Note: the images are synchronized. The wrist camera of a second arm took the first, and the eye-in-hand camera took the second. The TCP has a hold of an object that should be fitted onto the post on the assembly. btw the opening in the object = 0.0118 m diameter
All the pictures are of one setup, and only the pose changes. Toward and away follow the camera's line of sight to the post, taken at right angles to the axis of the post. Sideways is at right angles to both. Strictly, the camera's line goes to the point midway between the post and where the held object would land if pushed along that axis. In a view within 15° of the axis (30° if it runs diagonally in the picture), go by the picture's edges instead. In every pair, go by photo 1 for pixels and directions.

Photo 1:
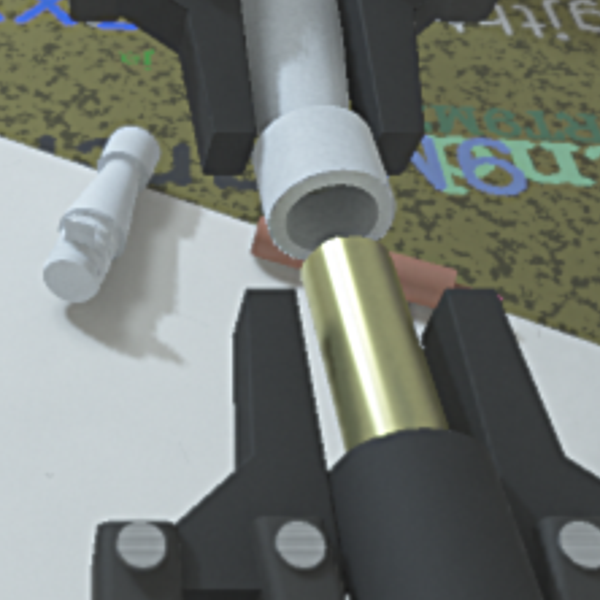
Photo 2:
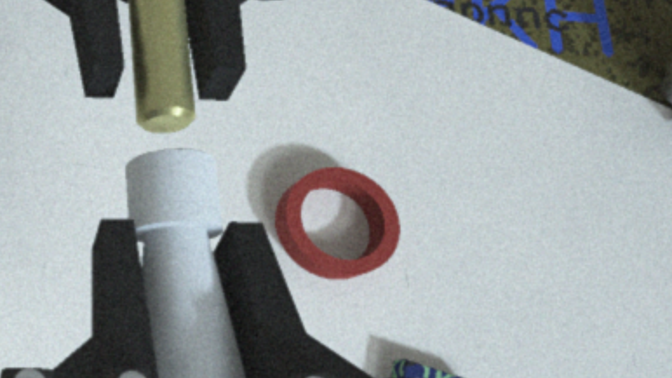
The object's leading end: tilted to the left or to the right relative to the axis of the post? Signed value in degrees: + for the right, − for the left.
0.0
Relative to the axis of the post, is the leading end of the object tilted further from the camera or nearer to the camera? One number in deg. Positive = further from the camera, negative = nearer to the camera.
0.0
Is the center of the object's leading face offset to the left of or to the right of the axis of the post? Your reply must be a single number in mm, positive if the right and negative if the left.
0
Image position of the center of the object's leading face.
(331, 219)
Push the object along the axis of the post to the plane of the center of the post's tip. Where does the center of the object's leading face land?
(344, 262)

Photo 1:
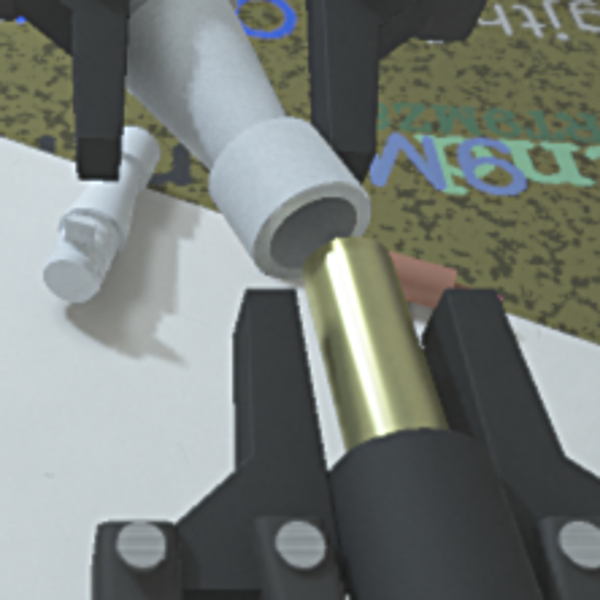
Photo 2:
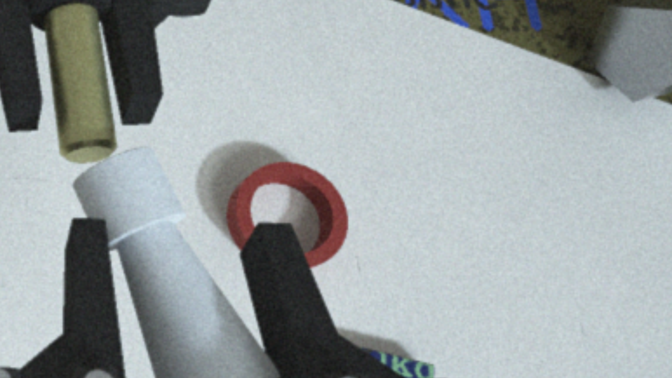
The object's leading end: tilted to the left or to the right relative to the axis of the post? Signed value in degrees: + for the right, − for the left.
+16.1
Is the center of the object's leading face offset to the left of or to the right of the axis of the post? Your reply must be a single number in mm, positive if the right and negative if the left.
-3
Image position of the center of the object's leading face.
(313, 233)
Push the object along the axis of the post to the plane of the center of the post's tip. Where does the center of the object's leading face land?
(318, 252)
